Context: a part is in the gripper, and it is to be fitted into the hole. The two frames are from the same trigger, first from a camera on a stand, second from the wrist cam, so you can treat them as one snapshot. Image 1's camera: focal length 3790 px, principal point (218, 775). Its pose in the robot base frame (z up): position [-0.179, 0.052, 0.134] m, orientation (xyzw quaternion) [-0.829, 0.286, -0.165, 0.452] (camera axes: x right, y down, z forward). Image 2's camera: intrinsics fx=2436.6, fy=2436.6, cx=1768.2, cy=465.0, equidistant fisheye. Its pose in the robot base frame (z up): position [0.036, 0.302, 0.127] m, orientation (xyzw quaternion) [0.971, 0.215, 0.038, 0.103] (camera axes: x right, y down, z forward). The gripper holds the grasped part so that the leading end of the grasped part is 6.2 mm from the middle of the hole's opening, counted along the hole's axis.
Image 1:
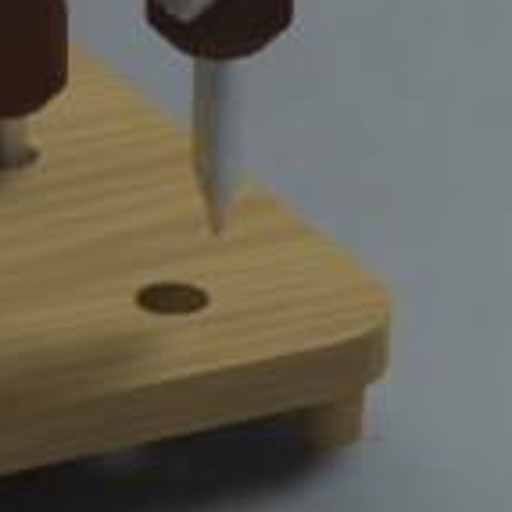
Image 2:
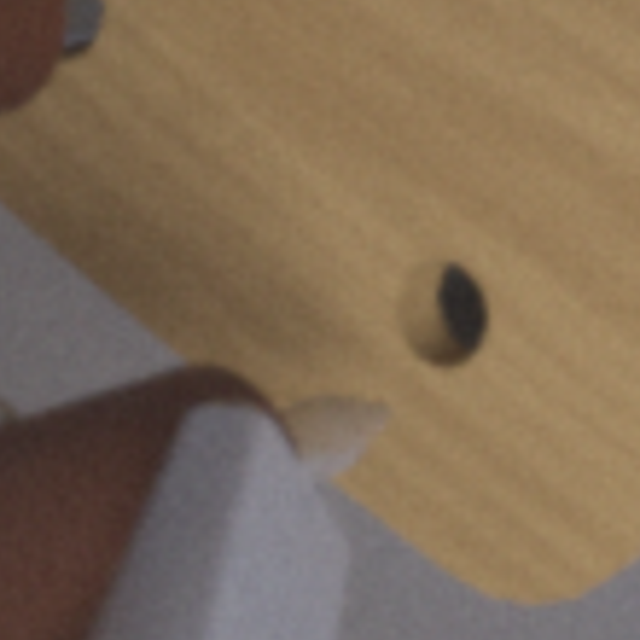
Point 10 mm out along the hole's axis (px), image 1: (173, 177)
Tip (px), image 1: (217, 235)
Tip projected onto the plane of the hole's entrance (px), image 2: (444, 387)
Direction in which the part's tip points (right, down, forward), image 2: [-0.04, -0.20, 0.98]
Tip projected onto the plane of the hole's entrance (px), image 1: (216, 310)
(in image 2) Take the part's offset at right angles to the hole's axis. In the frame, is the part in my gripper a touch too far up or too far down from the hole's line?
down
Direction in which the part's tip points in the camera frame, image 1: [-0.01, 0.85, 0.53]
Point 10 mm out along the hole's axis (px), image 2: (348, 346)
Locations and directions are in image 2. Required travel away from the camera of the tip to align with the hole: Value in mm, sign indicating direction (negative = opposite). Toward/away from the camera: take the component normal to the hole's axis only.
-1.3
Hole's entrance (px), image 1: (171, 298)
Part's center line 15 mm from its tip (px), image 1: (219, 45)
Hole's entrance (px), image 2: (442, 314)
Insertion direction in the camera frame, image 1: [-0.02, 0.84, 0.54]
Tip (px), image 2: (388, 409)
